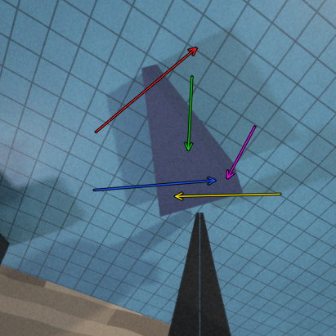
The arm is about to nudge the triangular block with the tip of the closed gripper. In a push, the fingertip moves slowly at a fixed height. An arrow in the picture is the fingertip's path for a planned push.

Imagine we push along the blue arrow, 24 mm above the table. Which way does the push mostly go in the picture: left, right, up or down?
right

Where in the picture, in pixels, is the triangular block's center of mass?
(186, 153)

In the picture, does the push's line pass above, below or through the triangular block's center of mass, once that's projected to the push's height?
Below it

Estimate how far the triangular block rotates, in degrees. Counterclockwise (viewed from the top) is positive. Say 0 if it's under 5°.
49
